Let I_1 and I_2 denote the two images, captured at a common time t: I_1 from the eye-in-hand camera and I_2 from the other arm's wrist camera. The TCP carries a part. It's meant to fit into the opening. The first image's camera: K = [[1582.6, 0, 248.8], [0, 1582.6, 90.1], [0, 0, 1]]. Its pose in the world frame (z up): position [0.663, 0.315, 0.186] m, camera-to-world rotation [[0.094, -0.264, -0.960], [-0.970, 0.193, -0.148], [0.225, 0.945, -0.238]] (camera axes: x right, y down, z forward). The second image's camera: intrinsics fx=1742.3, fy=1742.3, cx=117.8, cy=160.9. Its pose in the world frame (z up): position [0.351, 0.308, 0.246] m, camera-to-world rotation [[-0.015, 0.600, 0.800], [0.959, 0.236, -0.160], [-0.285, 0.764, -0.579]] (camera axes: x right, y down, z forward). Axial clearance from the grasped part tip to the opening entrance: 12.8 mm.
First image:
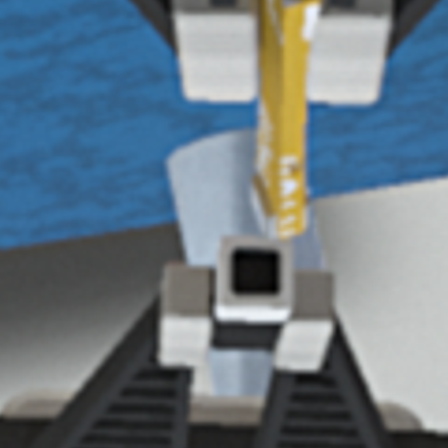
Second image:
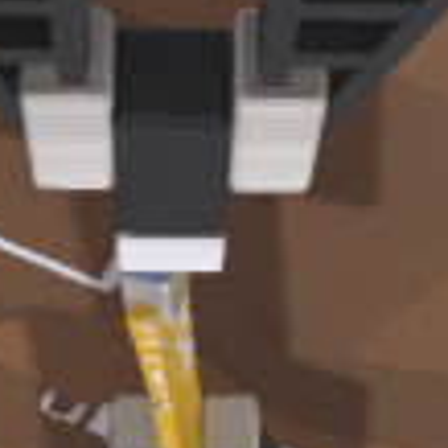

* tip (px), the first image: (280,213)
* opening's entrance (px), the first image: (255,271)
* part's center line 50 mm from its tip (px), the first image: (283,31)
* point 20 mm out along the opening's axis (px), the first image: (268,223)
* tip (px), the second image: (151,257)
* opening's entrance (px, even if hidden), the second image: (170,225)
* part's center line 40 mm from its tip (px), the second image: (180,417)
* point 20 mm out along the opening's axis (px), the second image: (169,323)
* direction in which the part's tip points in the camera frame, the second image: [-0.10, -0.50, -0.86]
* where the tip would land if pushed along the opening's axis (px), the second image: (150,190)
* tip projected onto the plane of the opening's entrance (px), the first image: (270,245)
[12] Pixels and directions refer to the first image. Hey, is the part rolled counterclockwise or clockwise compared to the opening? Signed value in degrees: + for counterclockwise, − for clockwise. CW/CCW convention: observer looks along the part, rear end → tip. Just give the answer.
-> 19
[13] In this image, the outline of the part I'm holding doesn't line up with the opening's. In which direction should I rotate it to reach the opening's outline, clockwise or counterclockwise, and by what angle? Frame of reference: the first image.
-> Clockwise, 19°.
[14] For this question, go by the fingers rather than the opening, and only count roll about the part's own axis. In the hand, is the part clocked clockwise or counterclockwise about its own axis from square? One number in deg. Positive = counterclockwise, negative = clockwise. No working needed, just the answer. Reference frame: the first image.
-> 19
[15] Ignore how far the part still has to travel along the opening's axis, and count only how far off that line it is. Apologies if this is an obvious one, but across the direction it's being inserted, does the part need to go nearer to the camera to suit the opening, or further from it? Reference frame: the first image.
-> nearer
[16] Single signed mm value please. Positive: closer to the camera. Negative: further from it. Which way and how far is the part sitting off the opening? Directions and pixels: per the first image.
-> -4
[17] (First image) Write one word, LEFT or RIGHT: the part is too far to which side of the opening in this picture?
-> RIGHT
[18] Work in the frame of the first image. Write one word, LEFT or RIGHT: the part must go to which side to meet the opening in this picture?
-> LEFT
